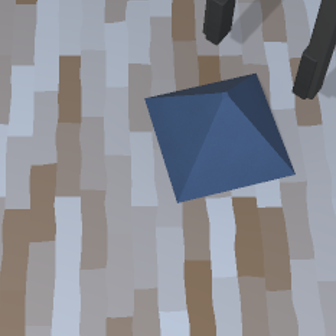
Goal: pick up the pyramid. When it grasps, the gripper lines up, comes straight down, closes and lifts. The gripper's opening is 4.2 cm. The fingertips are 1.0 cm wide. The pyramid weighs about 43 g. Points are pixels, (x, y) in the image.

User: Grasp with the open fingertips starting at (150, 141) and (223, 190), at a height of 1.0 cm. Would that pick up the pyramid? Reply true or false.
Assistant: false
